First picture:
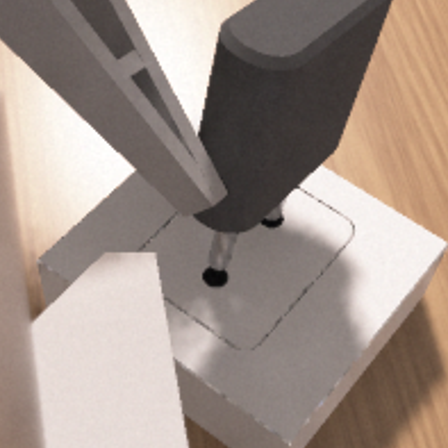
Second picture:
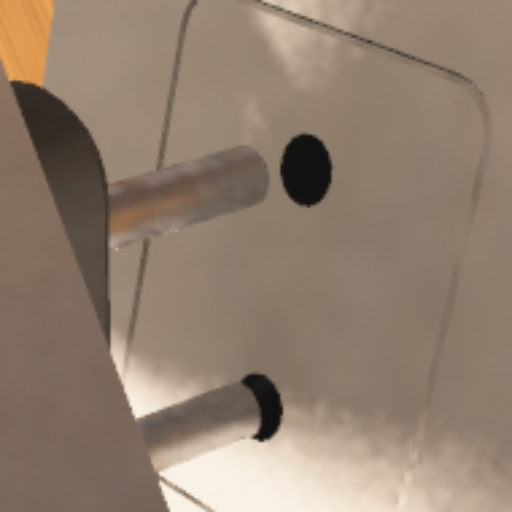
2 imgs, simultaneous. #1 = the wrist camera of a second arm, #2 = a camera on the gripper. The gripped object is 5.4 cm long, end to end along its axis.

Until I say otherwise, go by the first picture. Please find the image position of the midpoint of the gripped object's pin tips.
(245, 237)
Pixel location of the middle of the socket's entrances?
(243, 246)
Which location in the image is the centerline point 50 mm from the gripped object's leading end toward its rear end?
(309, 18)
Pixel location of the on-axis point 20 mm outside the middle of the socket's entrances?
(253, 184)
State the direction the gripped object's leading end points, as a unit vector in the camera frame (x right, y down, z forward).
[-0.16, 0.60, 0.78]
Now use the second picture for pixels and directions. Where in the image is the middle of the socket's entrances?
(281, 291)
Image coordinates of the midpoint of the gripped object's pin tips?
(250, 294)
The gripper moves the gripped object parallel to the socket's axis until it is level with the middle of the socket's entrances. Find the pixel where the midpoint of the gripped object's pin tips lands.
(281, 290)
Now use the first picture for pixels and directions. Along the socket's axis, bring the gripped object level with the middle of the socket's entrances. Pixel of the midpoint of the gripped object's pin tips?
(243, 247)
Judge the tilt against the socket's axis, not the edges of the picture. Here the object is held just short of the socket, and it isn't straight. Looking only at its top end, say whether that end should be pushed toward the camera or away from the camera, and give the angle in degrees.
Toward the camera, 9°
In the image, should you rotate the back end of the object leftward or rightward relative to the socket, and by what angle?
Leftward, 6°
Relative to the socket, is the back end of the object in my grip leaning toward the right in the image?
Yes
